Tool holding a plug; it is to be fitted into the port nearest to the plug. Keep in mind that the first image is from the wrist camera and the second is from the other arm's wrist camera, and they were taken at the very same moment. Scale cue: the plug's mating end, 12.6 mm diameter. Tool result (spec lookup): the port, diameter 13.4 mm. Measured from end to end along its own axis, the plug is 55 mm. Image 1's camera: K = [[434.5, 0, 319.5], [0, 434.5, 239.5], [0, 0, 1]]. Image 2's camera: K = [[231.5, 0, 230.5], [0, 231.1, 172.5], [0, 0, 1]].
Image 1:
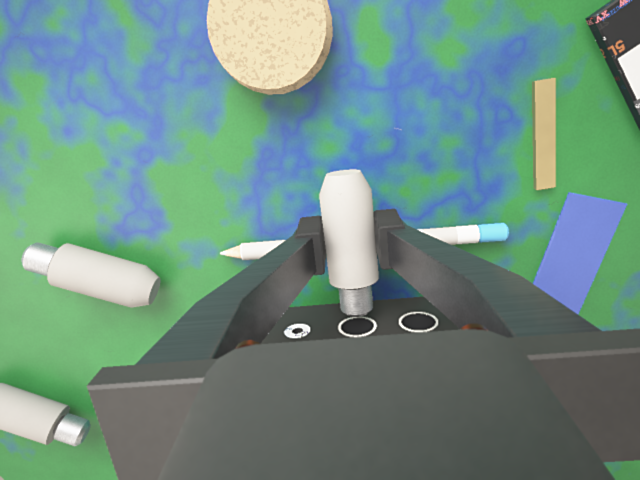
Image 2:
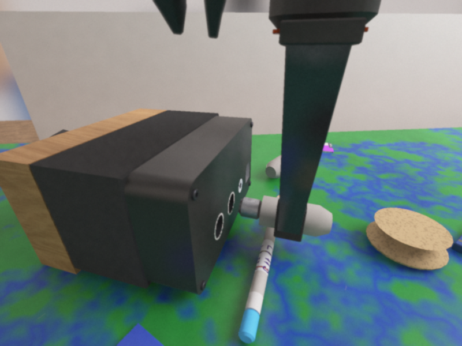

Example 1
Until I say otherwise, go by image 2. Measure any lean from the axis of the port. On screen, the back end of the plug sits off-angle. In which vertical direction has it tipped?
Down

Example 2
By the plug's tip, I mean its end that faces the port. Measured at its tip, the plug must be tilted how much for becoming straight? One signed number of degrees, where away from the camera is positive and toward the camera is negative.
+2°

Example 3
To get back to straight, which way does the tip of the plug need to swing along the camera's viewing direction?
Away from the camera
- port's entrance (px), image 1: (357, 326)
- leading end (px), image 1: (357, 311)
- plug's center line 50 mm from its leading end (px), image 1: (344, 186)
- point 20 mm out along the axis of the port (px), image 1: (353, 280)
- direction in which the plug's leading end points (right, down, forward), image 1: [0.12, 0.95, 0.29]
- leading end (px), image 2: (240, 206)
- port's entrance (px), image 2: (231, 203)
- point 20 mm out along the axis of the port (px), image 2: (261, 208)
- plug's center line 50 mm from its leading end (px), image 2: (321, 221)
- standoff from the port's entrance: 0.62 cm
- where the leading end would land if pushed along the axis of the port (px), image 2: (231, 204)
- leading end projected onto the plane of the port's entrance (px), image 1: (358, 325)

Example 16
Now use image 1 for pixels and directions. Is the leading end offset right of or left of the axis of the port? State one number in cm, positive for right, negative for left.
0.05
